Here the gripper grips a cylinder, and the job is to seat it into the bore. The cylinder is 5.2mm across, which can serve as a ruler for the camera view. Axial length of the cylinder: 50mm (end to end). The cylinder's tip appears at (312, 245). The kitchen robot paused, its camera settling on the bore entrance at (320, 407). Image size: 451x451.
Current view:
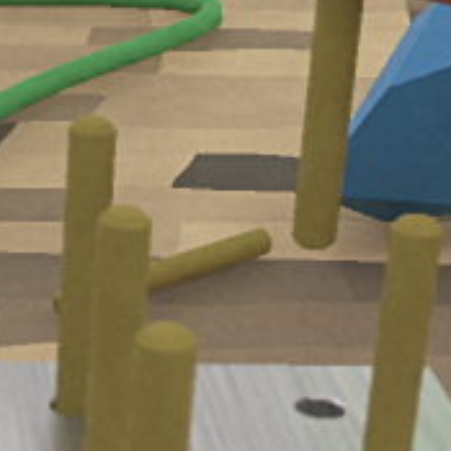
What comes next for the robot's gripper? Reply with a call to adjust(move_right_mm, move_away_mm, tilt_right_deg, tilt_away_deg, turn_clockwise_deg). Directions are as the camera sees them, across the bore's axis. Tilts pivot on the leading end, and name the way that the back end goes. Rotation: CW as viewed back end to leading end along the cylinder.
adjust(3.1, -4.2, 0, 0, 0)
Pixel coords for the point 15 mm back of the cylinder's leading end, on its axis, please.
(326, 120)
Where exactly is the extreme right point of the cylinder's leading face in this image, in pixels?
(327, 247)
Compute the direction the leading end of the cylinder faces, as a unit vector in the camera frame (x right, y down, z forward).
[-0.09, 0.89, 0.45]
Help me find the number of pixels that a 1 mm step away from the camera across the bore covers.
3.5
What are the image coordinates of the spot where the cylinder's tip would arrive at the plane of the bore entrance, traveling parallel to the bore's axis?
(296, 390)
